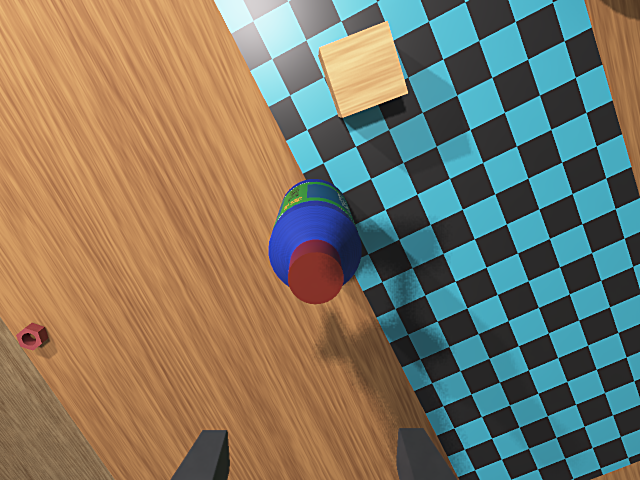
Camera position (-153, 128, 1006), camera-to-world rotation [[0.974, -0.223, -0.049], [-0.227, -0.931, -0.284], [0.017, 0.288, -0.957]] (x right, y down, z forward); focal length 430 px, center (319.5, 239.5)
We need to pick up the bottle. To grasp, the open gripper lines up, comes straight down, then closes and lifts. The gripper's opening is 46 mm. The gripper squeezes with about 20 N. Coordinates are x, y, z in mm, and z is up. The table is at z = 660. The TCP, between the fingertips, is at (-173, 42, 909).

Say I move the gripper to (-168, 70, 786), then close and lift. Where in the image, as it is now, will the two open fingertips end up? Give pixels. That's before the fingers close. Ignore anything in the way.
(265, 227) and (352, 227)

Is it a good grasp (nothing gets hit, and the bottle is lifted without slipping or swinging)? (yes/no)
no
